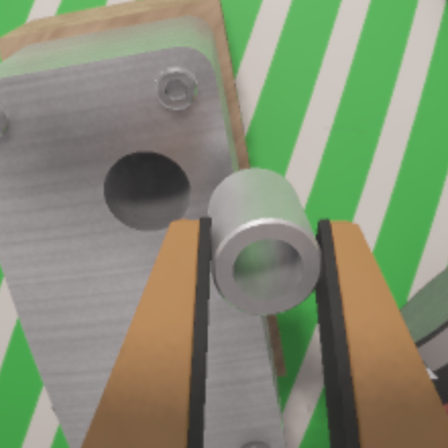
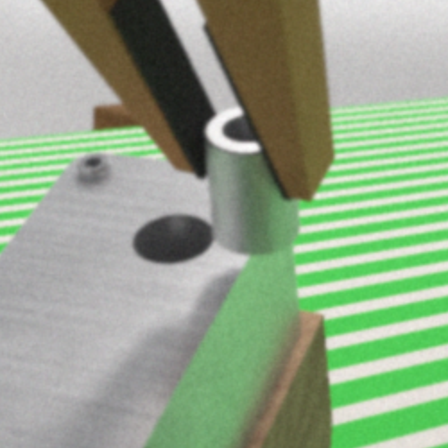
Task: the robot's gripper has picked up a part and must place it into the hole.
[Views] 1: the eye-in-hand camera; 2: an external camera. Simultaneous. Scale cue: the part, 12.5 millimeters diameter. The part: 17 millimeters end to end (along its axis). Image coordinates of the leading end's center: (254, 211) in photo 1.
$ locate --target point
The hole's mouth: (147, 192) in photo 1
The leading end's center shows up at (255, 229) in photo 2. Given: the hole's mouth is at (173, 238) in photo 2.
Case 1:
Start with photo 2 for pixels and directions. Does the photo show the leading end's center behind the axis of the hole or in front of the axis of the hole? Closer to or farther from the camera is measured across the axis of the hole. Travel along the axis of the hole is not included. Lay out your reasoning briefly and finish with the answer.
Photo 2: leading end at (255, 229), hole at (173, 238)
Photo 1: leading end at (254, 211), hole at (147, 192)
Let g be the gap along the axis, d the offset away from photo 2's camera, and s the offset to the right in photo 2
s ≈ 12.2 mm
In photo 2 it looks -0.5 mm out along the axis: 0.8 g + 0.6 d - 0.02 s = -0.5
In photo 1 it looks -0.7 mm out along the axis: 0.41 g - 0.59 d - 0.69 s = -0.7
Solving: g = 6.2 mm, d = -8.7 mm
Answer: in front
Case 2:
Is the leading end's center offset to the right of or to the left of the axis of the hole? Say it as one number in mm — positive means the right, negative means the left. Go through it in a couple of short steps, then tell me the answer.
Leading end at (255, 229), hole at (173, 238)
Gap along the axis ≈ 6.2 mm
Pushed straight in, it lands at (259, 263)
Its miss has a component of 82.1 px to the right
Scale that way ≈ 6.71 px/mm
Offset = 82.1 / 6.71 = 12.2 mm
Answer: 12.2
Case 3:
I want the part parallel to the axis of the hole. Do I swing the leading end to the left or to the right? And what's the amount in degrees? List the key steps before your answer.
Leading end at (255, 229)
10 mm back along its center line: (252, 172)
If it were straight, that would be at (249, 173)
The difference has a component of 3.4 px to the right
At about 7.23 px/mm, that's 3.4 / 7.23 = 0.5 mm
Its tail end leans asin(0.5 / 10) = 3° that way, so its leading end points to the left
Answer: 3 degrees right
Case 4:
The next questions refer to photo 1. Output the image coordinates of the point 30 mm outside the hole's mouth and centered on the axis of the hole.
(120, 304)
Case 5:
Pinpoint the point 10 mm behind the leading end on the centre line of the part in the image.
(261, 242)
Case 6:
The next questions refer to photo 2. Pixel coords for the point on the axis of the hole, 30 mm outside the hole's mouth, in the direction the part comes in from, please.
(146, 71)
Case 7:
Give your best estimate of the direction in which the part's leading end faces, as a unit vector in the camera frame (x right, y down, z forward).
[0.16, 0.82, 0.54]
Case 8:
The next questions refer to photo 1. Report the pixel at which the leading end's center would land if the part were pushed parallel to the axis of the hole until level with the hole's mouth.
(251, 193)
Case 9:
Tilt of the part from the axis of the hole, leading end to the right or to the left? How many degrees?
2 degrees left
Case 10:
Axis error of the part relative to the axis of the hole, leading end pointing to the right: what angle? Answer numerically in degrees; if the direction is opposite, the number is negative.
-2
